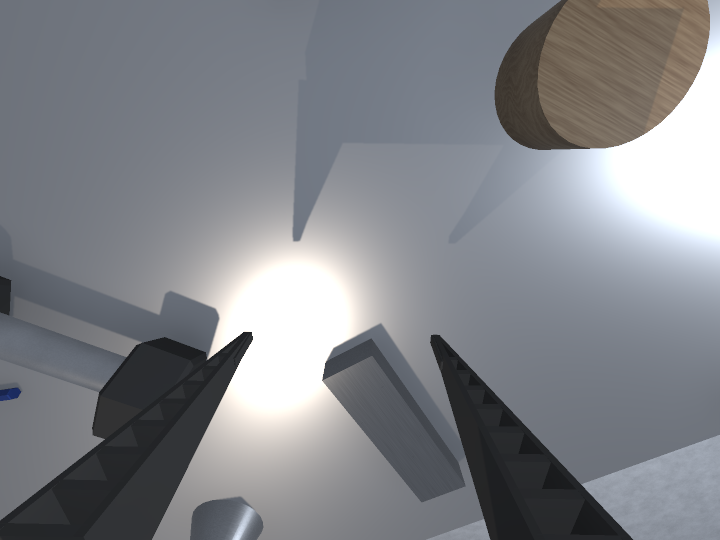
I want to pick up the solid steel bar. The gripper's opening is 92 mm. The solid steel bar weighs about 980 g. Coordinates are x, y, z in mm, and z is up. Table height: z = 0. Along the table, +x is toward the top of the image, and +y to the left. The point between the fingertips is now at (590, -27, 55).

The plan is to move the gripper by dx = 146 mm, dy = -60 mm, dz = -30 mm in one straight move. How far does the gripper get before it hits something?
About 107 mm

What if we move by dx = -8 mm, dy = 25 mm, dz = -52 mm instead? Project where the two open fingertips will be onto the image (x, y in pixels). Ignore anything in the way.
(244, 303) and (378, 305)

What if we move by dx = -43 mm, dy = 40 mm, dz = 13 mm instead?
(180, 417) and (352, 420)

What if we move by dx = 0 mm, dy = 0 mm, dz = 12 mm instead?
(243, 350) and (435, 353)

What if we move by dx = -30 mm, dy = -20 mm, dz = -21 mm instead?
(303, 357) and (451, 360)
